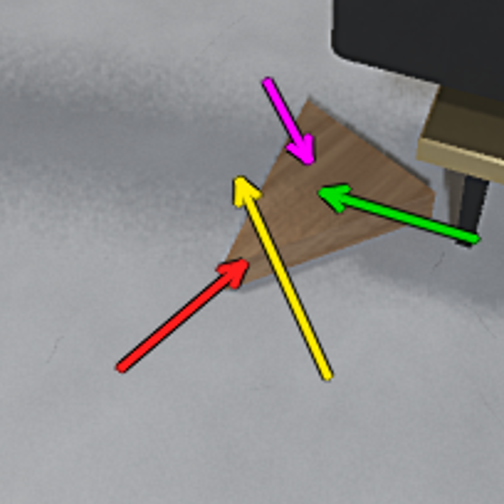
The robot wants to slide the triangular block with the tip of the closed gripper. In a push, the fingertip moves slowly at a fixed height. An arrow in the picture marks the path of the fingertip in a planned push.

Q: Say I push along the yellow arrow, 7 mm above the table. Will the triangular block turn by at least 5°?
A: Yes.
